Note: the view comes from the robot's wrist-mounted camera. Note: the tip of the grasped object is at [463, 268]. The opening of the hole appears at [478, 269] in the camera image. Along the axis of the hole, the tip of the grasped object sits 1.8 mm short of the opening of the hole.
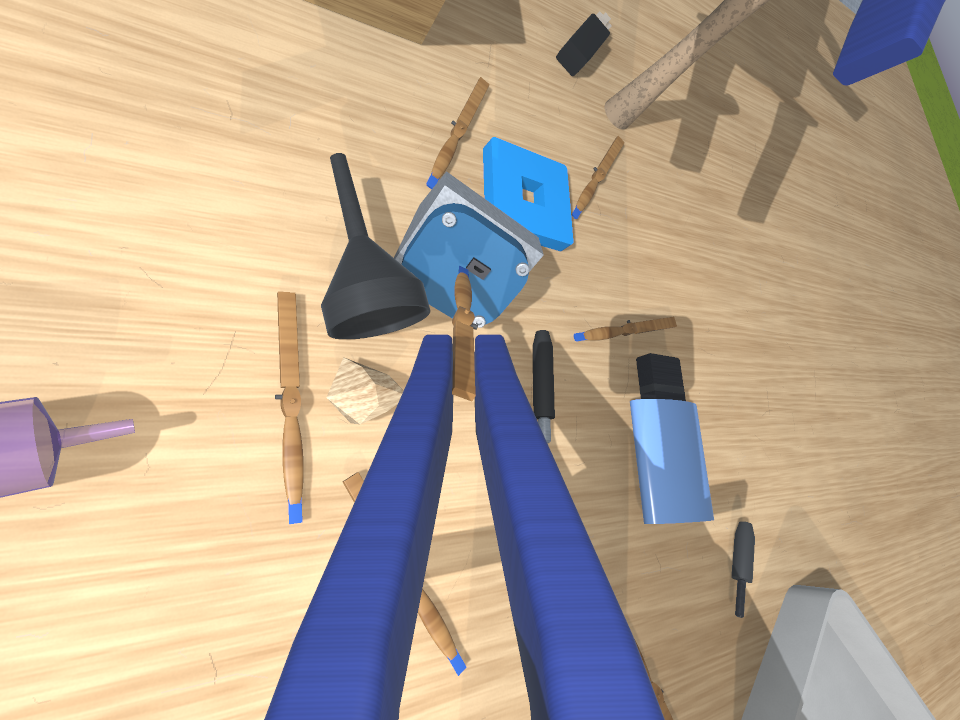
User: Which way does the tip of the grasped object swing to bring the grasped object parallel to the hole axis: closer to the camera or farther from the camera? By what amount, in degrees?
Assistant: closer, 2.1 degrees

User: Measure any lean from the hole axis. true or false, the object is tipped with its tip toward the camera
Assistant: false

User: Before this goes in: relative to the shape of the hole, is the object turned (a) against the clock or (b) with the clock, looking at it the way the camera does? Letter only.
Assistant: a

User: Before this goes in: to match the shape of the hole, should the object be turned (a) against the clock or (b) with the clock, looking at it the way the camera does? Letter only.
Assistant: b

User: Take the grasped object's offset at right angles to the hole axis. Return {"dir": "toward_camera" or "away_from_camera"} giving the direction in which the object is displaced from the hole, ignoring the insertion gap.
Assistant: {"dir": "toward_camera"}

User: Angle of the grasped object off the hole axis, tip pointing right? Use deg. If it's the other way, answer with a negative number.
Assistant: -0.4
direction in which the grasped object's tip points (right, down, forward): [-0.03, -0.55, 0.83]
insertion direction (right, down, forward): [-0.02, -0.58, 0.81]
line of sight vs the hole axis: 25.5 degrees
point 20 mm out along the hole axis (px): [479, 294]
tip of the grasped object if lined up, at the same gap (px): [478, 271]
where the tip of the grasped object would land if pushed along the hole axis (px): [463, 266]
